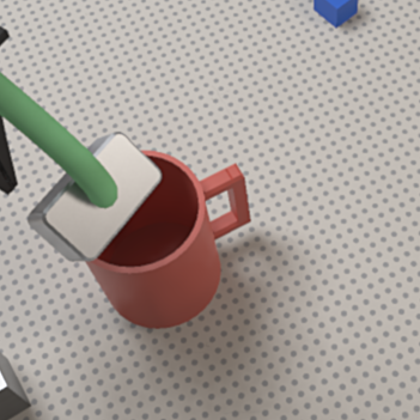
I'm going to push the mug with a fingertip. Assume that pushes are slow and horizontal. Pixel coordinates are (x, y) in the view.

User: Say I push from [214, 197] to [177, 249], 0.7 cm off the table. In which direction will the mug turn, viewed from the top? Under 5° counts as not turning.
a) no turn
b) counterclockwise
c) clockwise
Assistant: a
